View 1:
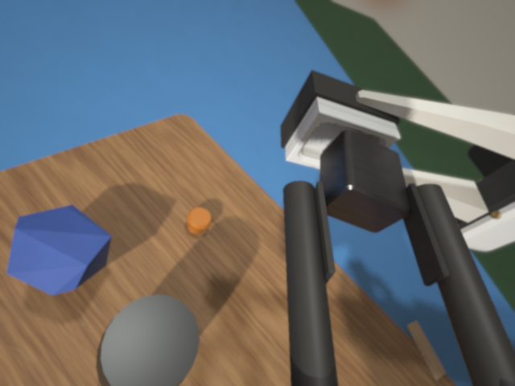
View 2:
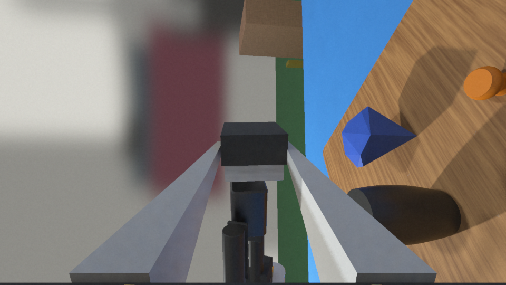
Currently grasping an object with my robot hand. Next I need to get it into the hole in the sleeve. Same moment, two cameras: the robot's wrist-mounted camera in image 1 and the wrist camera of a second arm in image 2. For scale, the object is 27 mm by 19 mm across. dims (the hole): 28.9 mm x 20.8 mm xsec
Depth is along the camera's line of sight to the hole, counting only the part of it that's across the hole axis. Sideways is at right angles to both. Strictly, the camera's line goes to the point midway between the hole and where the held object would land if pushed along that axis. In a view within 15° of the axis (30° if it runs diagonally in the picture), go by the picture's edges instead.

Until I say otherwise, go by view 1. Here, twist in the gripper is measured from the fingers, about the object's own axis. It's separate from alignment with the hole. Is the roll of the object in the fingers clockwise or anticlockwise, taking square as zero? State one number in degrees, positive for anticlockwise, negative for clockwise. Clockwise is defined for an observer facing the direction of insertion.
-22
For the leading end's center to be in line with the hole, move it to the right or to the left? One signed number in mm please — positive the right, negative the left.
-6.4
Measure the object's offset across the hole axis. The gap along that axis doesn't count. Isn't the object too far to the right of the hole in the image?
Yes
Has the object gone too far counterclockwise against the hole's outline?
No
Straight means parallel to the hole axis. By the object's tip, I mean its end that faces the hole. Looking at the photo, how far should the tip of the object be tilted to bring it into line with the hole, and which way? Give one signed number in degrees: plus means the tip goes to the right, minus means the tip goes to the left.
-6°
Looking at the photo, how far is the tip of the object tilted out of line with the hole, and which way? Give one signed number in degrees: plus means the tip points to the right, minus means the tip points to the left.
6°
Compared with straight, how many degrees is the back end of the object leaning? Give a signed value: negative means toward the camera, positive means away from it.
-5°
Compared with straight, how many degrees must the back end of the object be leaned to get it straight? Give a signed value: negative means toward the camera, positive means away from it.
+5°
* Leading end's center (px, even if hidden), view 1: (358, 155)
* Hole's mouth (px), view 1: (340, 150)
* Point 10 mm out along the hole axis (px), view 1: (344, 168)
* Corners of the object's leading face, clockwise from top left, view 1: (345, 128), (398, 153), (368, 177), (320, 156)
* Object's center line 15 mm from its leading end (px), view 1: (360, 182)
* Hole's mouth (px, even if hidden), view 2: (252, 169)
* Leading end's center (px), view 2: (247, 178)
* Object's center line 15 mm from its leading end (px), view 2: (247, 201)
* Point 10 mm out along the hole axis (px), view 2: (252, 185)
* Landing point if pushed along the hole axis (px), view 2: (247, 172)
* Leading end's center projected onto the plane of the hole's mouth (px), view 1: (356, 148)
